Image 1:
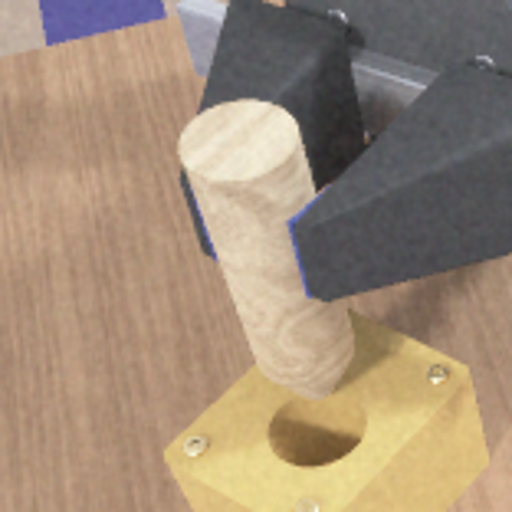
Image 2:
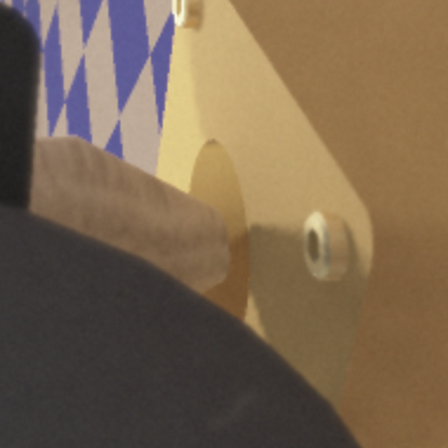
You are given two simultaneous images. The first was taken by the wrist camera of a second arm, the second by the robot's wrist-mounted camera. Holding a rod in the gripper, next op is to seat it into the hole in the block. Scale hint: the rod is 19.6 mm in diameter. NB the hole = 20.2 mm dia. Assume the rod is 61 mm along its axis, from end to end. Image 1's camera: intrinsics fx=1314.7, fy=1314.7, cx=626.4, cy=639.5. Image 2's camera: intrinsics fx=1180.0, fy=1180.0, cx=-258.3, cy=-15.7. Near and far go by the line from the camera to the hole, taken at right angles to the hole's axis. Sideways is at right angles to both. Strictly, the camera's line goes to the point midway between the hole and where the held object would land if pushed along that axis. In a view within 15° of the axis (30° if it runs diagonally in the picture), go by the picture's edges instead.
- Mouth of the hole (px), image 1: [317, 428]
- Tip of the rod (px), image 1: [317, 388]
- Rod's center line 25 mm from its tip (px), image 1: [289, 299]
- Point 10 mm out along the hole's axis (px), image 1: [304, 394]
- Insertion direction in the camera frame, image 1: [0.05, 0.52, 0.85]
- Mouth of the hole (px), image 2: [215, 245]
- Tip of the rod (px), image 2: [219, 244]
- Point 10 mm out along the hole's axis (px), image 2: [108, 242]
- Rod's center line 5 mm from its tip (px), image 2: [160, 244]
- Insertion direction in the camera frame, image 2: [0.99, 0.01, -0.11]
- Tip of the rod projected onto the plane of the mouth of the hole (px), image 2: [244, 244]
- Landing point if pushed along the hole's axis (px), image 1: [320, 395]

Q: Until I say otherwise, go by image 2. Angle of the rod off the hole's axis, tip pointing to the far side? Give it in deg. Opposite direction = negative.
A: -1.4

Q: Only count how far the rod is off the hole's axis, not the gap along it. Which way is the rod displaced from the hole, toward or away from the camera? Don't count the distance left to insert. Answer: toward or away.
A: toward

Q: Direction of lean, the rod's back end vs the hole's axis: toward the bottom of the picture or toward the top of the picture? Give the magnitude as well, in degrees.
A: 2.5° down

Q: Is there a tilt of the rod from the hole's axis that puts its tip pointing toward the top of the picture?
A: Yes

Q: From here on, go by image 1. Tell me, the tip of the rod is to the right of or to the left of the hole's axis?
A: Right

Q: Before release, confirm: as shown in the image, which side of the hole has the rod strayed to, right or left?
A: Right
